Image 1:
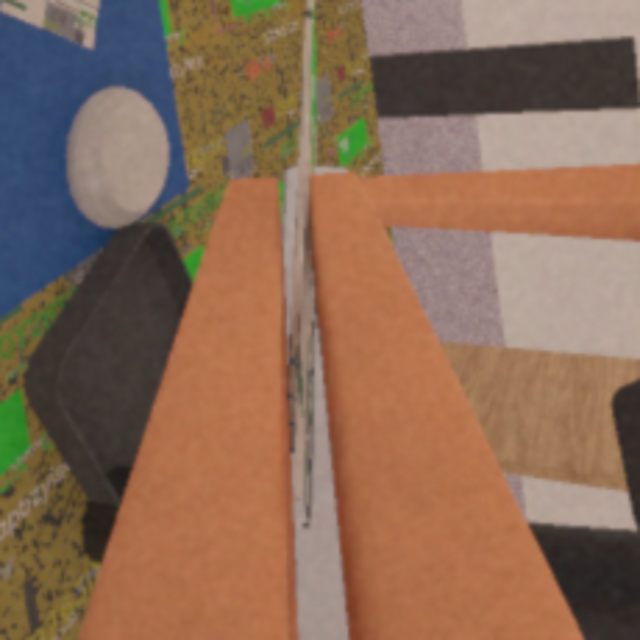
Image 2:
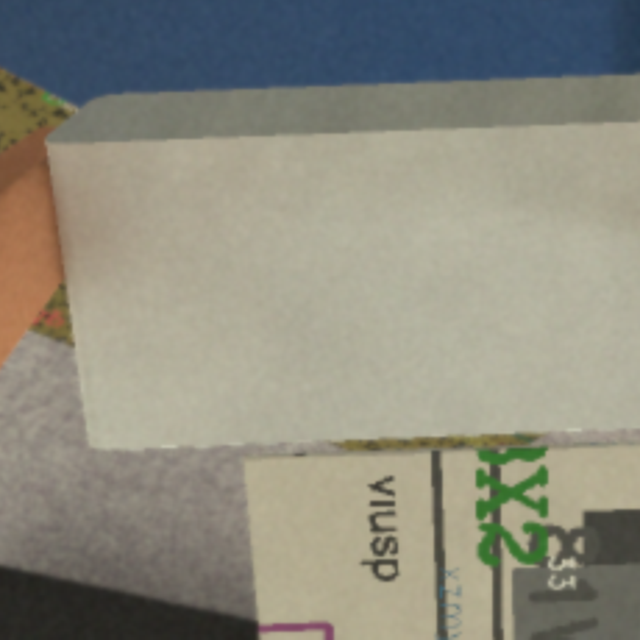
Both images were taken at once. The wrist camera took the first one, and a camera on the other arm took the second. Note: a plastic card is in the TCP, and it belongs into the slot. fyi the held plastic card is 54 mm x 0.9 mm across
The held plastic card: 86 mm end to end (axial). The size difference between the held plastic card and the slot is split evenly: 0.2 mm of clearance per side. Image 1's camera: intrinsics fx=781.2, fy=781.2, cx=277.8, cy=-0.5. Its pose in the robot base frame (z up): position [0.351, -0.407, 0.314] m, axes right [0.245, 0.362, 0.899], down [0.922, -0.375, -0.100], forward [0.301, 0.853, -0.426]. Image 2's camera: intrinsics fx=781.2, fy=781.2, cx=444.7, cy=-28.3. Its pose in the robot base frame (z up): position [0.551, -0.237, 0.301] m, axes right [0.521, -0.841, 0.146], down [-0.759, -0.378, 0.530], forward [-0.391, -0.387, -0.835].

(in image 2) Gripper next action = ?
It's lined up and straight, so slide it straight in.
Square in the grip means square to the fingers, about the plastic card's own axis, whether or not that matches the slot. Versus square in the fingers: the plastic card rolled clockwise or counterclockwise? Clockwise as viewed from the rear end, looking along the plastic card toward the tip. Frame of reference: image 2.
Clockwise
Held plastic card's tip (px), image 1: [310, 355]
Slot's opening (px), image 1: [310, 365]
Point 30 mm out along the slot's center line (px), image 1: [309, 327]
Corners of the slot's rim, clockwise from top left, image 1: [311, 238], [317, 238], [309, 520], [302, 520]
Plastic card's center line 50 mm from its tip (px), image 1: [306, 272]
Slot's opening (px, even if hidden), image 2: [443, 391]
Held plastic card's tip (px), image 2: [446, 449]
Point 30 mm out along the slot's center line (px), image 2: [451, 581]
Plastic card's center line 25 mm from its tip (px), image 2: [451, 603]
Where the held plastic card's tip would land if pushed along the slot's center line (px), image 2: [444, 391]
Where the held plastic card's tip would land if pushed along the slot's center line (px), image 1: [310, 365]
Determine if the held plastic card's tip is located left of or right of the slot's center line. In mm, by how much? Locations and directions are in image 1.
0.0 mm
